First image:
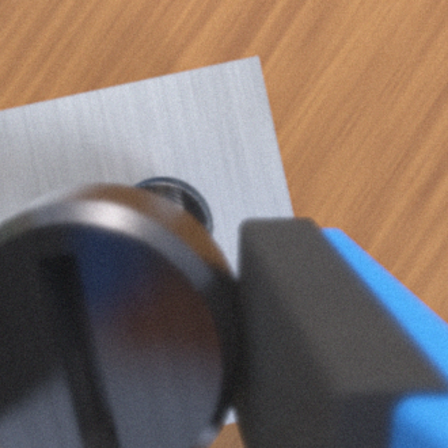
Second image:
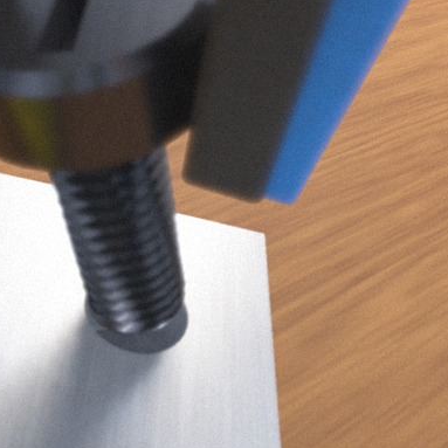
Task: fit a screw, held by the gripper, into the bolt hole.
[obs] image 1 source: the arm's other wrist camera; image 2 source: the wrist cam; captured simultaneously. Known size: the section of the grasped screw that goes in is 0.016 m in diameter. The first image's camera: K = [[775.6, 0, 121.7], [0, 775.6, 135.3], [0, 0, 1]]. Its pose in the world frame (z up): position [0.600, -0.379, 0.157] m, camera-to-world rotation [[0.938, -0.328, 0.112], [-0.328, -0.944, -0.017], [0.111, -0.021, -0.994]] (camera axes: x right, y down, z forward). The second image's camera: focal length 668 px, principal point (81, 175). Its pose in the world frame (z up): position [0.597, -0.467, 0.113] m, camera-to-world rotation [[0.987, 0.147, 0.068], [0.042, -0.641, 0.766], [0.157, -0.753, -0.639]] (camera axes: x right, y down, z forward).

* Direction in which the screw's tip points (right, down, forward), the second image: [0.19, 0.73, 0.65]
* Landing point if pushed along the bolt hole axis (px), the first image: (159, 227)
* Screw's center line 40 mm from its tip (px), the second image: (91, 87)
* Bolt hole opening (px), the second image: (136, 308)
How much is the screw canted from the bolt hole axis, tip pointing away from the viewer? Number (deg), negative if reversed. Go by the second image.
8
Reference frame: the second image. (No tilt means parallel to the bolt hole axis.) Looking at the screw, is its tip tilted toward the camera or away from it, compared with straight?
away
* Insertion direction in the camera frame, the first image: [-0.11, 0.02, 0.99]
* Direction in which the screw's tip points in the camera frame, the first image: [0.20, -0.13, 0.97]
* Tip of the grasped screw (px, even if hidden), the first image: (161, 228)
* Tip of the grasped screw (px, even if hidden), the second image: (137, 295)
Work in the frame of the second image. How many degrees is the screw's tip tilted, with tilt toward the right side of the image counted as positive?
19°
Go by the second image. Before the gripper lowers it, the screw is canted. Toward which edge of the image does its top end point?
Left
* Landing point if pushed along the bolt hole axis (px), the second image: (133, 306)
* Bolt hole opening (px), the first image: (162, 228)
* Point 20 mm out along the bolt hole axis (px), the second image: (166, 219)
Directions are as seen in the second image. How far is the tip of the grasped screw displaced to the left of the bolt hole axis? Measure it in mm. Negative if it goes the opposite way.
0.5
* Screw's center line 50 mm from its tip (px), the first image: (84, 351)
